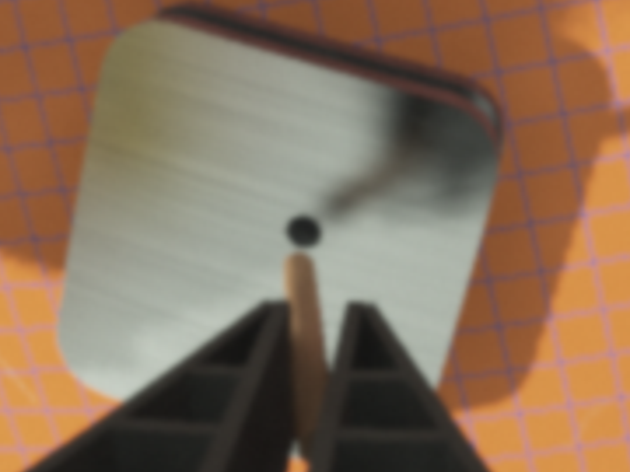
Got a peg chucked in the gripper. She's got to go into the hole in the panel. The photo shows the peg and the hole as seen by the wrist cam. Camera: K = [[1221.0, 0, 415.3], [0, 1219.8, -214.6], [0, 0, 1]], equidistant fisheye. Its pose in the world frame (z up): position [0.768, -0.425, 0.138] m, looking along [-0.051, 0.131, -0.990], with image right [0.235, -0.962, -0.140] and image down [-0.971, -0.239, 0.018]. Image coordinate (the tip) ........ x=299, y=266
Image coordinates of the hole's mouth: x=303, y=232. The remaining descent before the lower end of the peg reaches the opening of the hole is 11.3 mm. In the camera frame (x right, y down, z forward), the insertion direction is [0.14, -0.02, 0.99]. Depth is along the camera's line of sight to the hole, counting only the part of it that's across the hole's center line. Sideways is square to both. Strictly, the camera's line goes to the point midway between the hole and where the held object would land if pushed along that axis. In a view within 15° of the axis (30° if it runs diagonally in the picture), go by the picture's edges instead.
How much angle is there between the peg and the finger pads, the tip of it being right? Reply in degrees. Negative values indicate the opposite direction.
-8
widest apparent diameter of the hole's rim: 37 px
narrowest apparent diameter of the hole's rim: 33 px
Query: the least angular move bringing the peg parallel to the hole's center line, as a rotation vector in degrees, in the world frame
[-15, -4, 0]
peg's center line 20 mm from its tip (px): x=305, y=330
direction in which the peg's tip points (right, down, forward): [-0.13, -0.02, 0.99]
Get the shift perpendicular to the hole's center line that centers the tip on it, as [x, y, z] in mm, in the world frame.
[0.1, 2.0, 0.0]
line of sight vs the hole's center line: 26°
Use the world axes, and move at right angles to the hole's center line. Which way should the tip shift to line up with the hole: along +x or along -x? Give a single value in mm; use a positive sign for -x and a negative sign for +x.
0
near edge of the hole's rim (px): x=312, y=218
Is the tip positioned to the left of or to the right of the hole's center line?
right
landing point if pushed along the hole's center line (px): x=316, y=236
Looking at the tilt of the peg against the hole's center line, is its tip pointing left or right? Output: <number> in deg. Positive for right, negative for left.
-13
